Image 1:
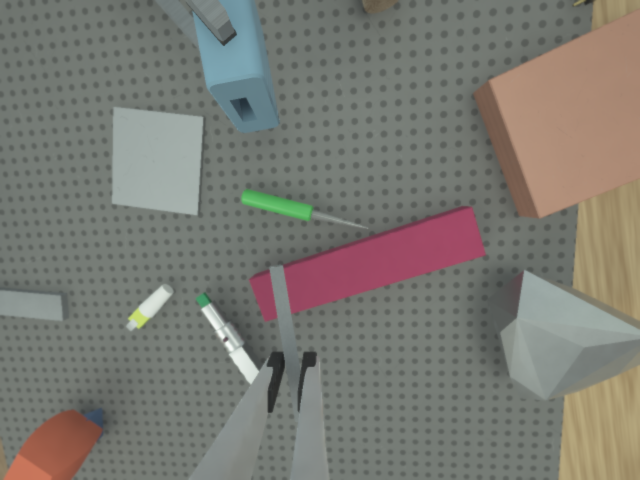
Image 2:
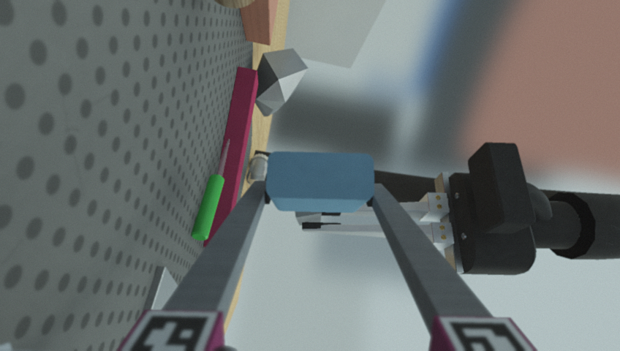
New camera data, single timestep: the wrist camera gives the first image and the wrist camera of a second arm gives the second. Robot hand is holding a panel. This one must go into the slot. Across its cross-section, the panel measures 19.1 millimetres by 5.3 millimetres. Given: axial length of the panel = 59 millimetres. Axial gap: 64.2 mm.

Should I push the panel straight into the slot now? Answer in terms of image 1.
Not yet. Twist the panel 10° counterclockwise, as seen from its back end. Shift the panel 0.7 mm left and 4.6 mm to the near side. Then guide it straight in.

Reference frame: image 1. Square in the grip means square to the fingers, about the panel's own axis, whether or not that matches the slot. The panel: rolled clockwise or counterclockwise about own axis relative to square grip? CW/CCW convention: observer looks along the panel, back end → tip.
clockwise
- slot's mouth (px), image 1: (244, 110)
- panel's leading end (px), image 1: (275, 265)
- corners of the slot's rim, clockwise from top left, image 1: (229, 100), (246, 97), (257, 119), (243, 122)
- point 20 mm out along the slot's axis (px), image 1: (253, 159)
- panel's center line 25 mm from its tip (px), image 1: (285, 325)
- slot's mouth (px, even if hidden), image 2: (317, 197)
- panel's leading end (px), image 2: (308, 212)
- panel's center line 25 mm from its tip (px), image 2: (308, 216)
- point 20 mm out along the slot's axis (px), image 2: (316, 203)
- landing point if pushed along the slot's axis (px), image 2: (308, 197)
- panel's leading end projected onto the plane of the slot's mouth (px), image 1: (247, 115)

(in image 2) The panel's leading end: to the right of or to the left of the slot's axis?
left

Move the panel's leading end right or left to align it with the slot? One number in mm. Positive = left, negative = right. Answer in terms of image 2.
-4.6
